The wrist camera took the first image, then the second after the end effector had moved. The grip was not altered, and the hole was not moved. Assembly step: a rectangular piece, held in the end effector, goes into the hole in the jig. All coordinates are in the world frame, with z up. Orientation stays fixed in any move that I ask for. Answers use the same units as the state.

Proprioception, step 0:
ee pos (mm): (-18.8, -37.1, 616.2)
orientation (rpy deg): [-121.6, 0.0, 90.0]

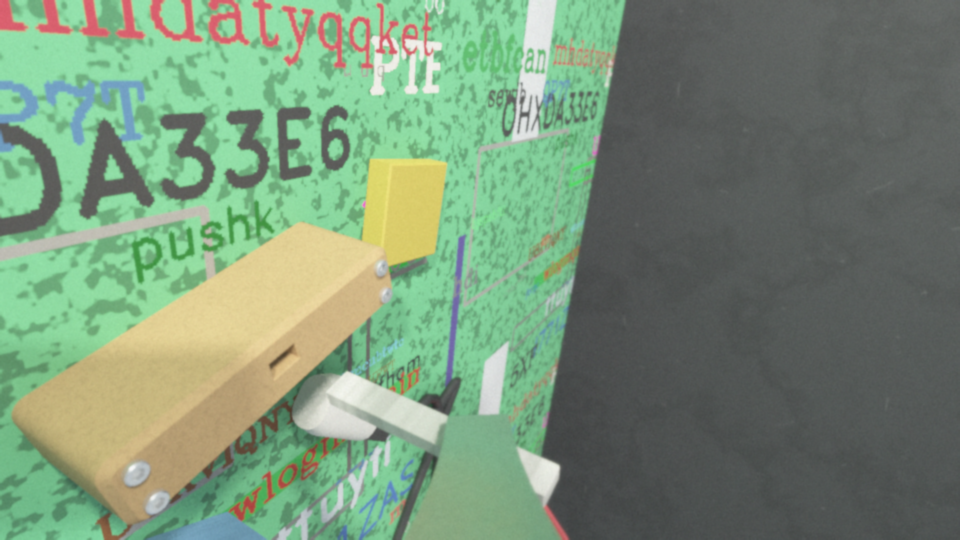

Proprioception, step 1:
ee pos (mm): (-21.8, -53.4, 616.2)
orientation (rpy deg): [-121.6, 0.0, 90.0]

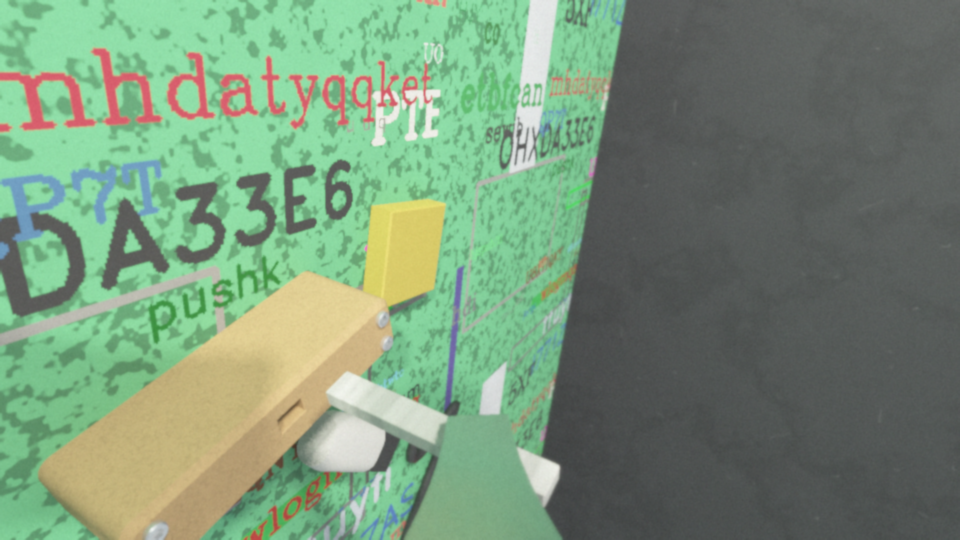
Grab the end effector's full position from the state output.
(-21.8, -53.4, 616.2)
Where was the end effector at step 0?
(-18.8, -37.1, 616.2)
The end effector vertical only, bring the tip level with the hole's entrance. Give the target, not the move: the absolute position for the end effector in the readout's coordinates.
(-21.8, -53.4, 603.9)
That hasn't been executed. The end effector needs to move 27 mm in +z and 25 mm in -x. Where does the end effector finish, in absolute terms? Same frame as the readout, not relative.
(-46.8, -53.4, 643.2)
